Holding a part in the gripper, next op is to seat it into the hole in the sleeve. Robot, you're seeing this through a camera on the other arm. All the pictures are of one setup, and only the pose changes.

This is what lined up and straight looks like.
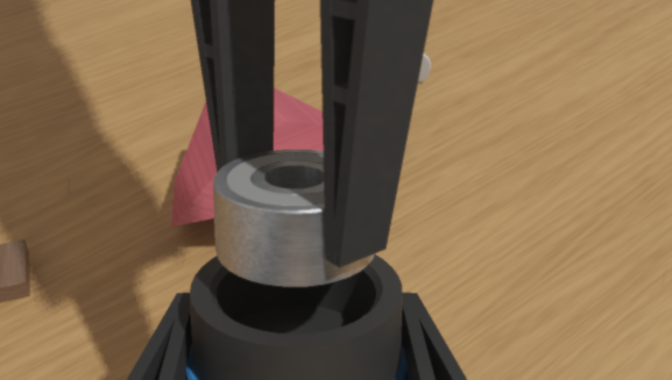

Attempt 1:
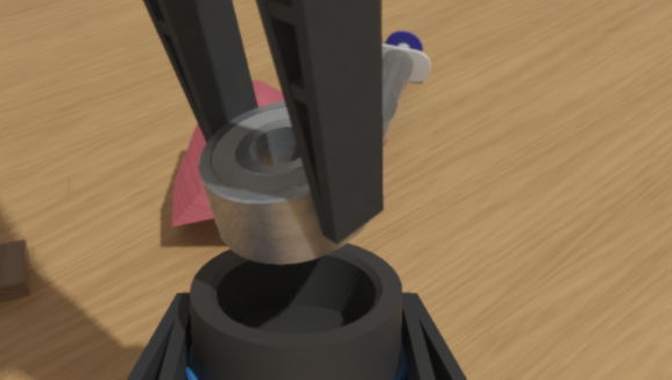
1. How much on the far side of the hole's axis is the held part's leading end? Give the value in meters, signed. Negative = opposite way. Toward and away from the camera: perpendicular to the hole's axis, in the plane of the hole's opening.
0.0001
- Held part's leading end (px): (296, 205)
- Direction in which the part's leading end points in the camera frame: [0.20, 0.83, 0.52]

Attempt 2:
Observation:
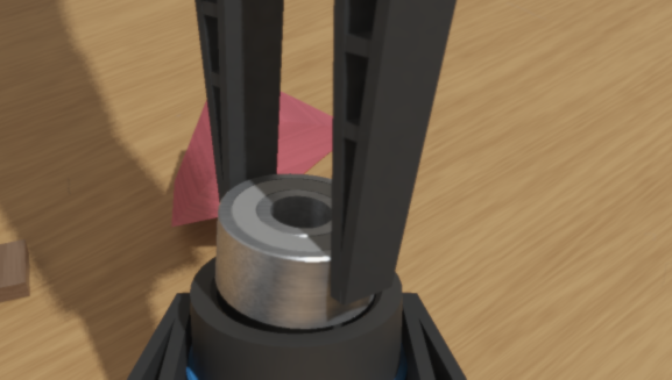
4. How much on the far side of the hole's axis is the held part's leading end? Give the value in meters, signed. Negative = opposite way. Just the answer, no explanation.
-0.0025
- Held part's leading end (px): (295, 276)
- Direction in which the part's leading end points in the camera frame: [-0.08, 0.92, 0.37]

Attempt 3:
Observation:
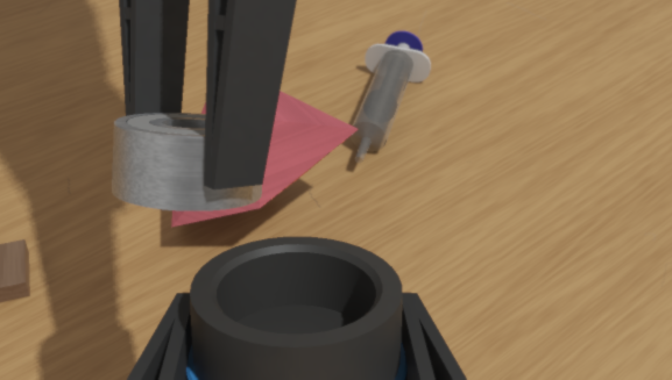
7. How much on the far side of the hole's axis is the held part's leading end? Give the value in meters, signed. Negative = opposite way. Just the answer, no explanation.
0.0147
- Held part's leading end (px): (187, 191)
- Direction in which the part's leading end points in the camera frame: [-0.06, 0.99, 0.12]

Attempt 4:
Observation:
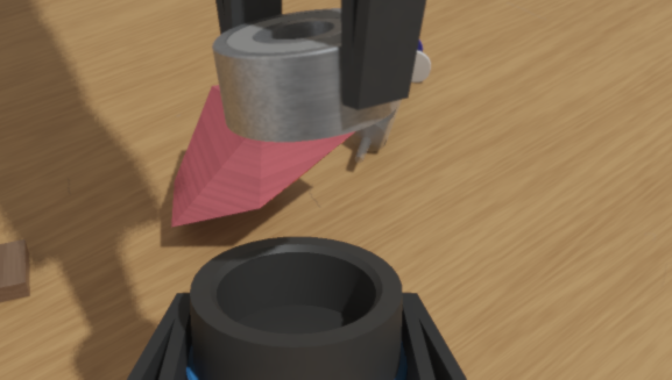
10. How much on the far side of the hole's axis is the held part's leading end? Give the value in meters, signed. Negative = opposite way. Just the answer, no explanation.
-0.0038
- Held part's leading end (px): (311, 107)
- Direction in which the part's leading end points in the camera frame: [0.14, 0.94, 0.32]
